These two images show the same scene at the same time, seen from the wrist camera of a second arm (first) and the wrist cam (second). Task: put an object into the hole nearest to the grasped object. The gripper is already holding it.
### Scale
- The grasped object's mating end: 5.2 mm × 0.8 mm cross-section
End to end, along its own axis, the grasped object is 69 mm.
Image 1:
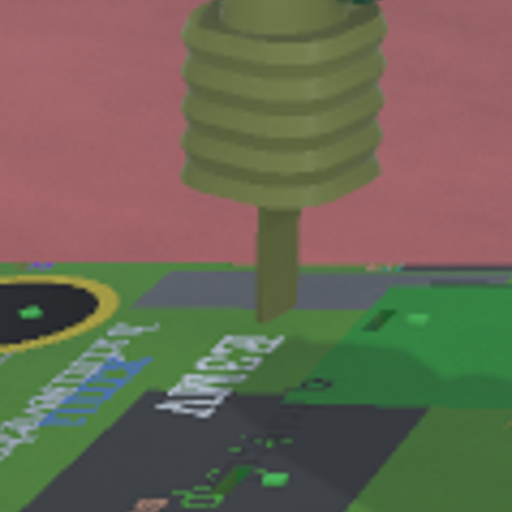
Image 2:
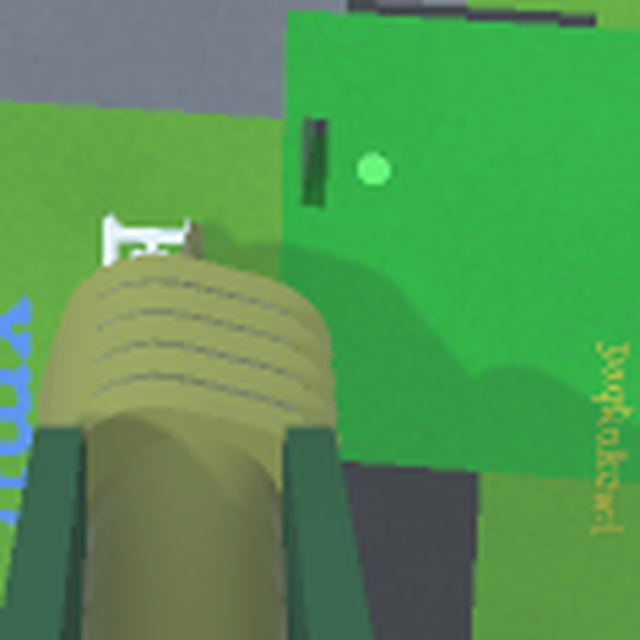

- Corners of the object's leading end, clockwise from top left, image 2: (189, 219), (203, 223), (178, 294), (165, 291)
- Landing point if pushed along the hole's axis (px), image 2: (189, 238)
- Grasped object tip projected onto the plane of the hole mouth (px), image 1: (278, 340)
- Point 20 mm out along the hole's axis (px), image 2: (282, 327)
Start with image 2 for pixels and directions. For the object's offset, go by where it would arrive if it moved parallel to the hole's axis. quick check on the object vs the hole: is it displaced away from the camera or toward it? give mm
away from the camera, 7.0 mm
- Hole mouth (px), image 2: (314, 162)
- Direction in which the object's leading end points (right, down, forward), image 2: [0.00, -0.45, 0.89]
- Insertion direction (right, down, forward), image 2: [0.13, -0.40, 0.91]
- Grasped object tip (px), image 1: (276, 314)
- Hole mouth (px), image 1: (379, 321)
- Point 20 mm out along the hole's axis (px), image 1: (364, 99)
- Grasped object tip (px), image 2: (184, 257)
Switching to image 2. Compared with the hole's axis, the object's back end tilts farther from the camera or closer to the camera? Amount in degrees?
Farther, 2 degrees
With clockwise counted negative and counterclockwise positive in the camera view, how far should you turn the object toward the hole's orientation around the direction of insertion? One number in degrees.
+16°
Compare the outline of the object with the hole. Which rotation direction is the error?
Clockwise
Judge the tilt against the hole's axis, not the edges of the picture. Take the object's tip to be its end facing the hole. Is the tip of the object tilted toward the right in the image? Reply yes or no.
no
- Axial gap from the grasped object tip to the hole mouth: 2.5 mm
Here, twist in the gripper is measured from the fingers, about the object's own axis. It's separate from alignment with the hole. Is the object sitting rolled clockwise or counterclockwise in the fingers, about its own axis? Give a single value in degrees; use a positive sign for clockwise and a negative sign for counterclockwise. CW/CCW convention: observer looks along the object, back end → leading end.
16
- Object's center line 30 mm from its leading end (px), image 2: (184, 563)
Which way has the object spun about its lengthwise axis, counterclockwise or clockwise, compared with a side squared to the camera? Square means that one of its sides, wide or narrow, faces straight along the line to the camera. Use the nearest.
Clockwise
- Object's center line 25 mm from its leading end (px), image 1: (284, 37)
